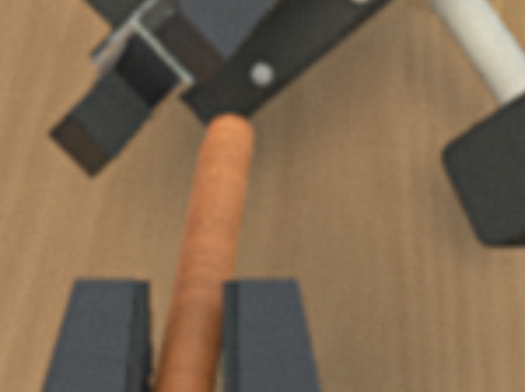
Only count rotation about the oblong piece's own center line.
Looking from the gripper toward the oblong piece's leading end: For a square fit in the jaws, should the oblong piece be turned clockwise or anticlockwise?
Anticlockwise
